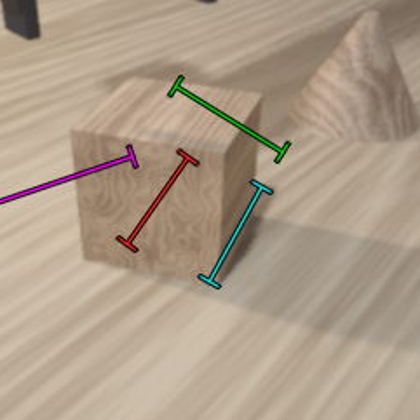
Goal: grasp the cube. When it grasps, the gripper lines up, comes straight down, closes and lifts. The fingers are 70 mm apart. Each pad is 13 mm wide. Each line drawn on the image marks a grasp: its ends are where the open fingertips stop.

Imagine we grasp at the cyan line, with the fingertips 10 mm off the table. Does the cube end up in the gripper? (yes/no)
yes
